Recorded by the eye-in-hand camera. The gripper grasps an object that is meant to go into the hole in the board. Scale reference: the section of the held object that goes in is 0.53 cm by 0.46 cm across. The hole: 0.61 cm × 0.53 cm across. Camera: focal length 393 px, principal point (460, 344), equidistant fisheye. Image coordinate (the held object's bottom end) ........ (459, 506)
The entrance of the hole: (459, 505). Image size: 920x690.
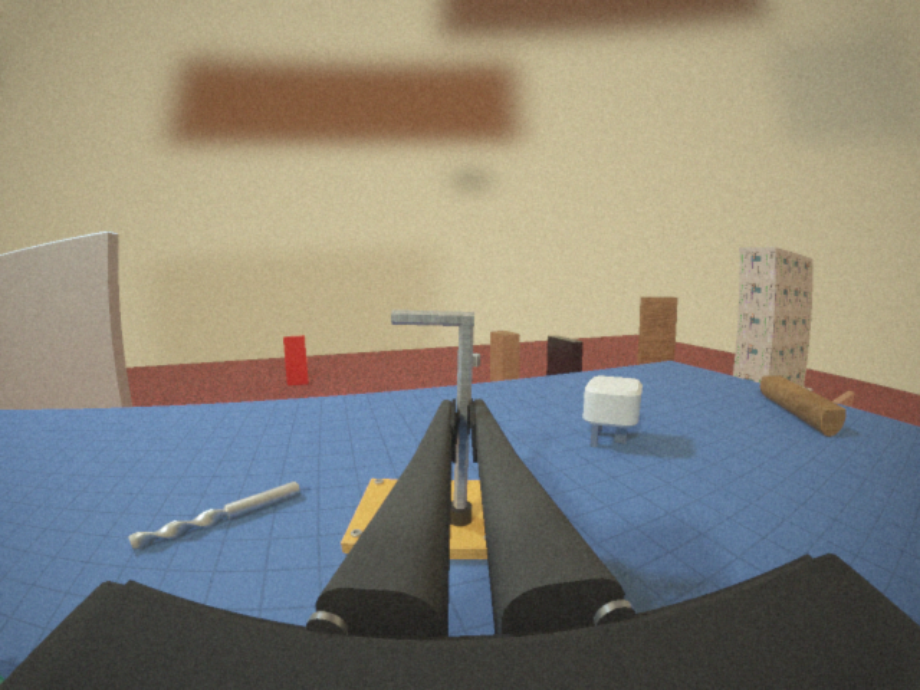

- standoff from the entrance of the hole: 1.9 mm
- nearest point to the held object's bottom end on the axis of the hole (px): (459, 502)

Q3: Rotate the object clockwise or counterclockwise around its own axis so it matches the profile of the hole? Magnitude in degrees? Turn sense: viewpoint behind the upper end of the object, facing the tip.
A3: Unclear from this view: somewhere between 29 degrees clockwise and 22 degrees counterclockwise. I'd look again from closer, or from another side.
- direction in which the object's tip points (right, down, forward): [-0.03, 0.99, 0.16]
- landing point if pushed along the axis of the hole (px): (460, 510)

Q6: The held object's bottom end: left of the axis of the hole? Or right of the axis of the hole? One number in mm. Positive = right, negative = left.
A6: 0.0

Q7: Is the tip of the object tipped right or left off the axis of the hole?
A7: left

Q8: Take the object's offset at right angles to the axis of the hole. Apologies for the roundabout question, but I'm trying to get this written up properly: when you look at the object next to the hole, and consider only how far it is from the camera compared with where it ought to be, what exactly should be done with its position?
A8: Move it farther from the camera

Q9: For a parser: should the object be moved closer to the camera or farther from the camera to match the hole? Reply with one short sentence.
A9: It should be moved farther from the camera.

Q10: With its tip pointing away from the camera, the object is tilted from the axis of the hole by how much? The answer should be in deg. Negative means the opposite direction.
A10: 0
